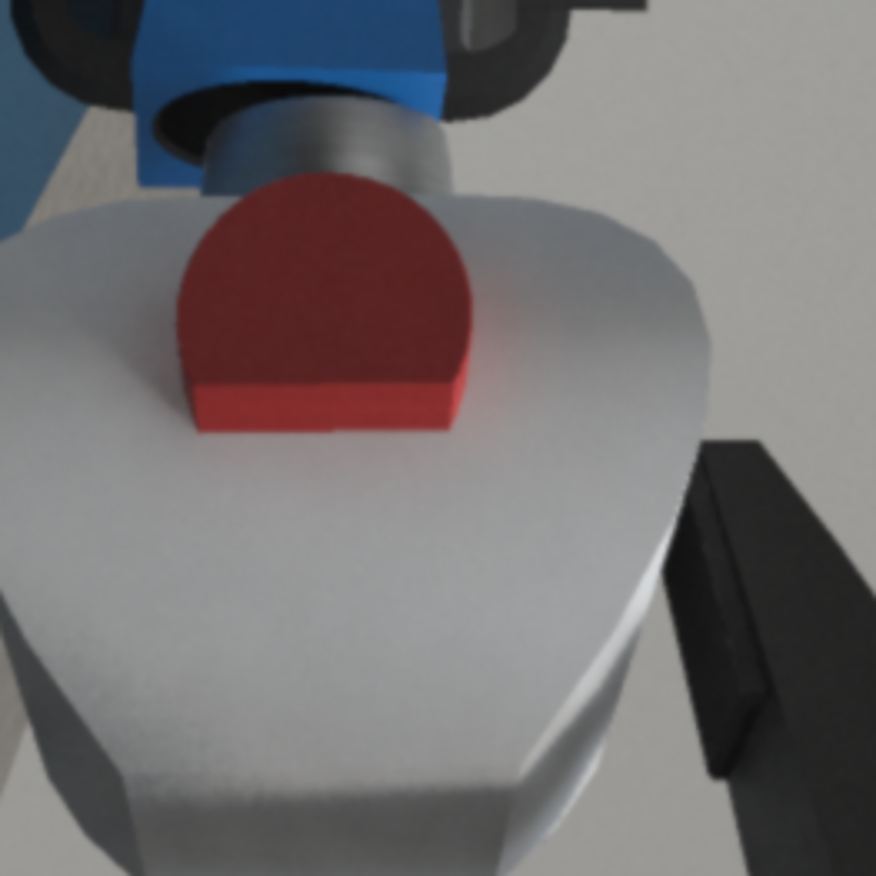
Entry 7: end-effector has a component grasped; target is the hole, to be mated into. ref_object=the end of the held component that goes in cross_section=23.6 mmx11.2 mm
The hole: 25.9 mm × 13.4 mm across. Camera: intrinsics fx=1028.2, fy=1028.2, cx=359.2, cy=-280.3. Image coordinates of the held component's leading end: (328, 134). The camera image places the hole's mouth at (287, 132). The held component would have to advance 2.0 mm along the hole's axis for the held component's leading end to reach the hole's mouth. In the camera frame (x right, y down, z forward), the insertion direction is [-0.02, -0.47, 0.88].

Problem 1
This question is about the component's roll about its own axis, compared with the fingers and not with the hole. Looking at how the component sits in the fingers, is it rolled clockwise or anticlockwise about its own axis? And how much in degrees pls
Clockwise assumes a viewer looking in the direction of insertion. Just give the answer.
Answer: 0°
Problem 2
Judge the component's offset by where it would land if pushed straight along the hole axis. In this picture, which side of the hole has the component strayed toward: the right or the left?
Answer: It has strayed toward the right.
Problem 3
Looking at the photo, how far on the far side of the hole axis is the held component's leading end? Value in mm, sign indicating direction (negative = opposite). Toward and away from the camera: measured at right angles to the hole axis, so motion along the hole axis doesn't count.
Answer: -2.1
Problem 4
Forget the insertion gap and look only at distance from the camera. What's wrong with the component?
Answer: Too close to the camera.
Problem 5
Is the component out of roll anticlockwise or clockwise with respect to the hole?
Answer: Anticlockwise
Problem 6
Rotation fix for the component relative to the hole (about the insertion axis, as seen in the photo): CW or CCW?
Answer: CW
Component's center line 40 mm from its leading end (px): (324, 654)
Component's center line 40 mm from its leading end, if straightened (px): (324, 654)
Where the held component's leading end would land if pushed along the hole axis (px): (328, 118)
